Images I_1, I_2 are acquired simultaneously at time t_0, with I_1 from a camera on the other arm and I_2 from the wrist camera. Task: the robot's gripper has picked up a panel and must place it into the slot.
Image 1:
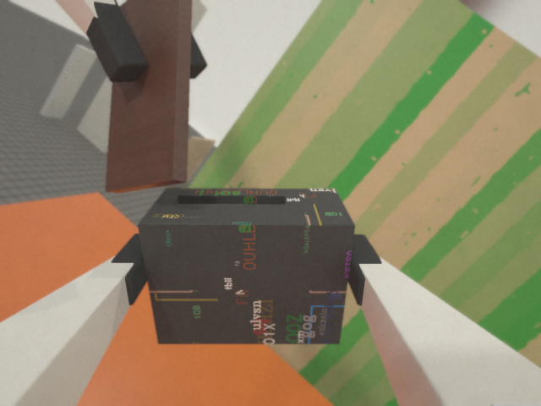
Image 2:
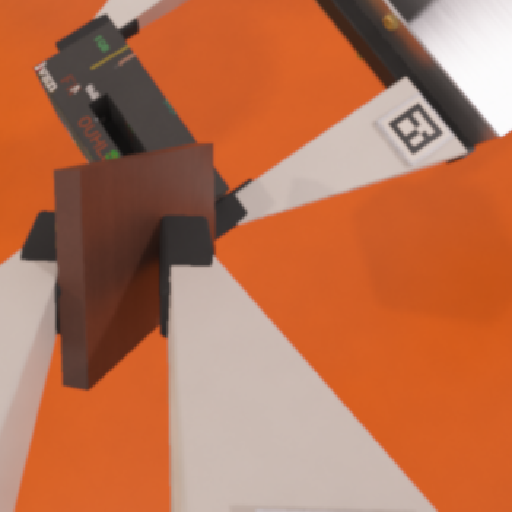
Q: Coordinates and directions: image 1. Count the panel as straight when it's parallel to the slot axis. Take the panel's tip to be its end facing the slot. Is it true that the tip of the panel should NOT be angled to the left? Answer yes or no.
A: yes

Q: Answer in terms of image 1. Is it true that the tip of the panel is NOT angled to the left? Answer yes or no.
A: no

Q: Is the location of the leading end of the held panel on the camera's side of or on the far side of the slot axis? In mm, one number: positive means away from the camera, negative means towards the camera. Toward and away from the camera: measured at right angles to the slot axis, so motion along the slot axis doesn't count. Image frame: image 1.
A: -0.2

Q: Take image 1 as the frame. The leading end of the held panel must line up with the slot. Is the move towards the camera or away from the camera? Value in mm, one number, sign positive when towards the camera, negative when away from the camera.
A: -0.2

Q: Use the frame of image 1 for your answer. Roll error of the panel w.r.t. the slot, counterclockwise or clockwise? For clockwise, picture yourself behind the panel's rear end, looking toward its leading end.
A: clockwise

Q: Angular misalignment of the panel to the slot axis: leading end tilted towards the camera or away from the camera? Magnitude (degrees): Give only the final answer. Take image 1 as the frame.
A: towards, 30°

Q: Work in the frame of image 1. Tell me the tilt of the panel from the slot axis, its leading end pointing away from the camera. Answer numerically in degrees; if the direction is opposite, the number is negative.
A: -30

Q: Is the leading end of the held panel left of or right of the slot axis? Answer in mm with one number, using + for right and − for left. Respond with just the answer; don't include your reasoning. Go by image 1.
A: -27.4

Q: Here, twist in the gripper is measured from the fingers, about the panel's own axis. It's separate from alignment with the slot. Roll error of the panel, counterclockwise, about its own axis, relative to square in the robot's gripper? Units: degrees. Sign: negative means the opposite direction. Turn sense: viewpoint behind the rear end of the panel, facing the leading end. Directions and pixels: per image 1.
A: 4
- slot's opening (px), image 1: (230,199)
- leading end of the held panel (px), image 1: (142,187)
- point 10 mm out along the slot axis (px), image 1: (229,171)
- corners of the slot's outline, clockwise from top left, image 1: (178,195), (285,196), (286,204), (172,203)
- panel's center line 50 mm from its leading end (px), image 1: (149,39)
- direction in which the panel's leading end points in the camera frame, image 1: [0.01, 0.99, -0.13]
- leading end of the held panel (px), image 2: (206,207)
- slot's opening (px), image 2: (132,149)
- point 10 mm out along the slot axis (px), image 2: (131,140)
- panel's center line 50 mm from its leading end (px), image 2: (122,252)
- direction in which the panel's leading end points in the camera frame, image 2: [0.40, -0.08, 0.91]
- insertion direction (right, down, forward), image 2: [-0.02, 0.24, 0.97]
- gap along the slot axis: 7.1 mm
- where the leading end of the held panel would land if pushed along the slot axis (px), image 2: (203,211)
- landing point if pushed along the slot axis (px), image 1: (145,208)

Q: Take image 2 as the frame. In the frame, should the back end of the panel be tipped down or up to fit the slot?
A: up

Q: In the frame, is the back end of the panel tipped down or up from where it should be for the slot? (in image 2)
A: down
